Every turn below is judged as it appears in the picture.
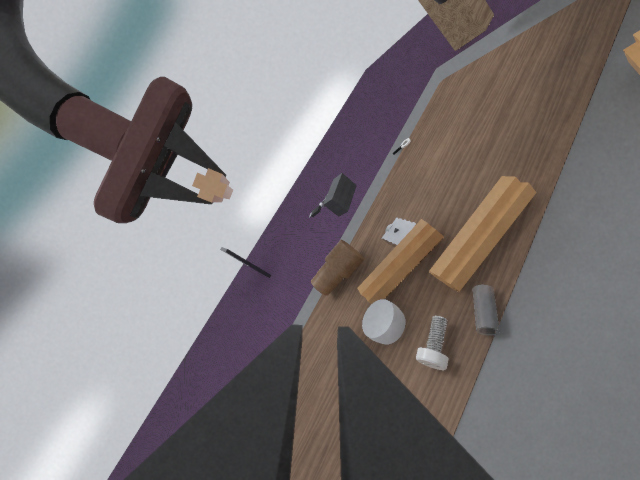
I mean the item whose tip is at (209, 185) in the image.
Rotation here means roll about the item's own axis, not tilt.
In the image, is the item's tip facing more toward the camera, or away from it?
Toward
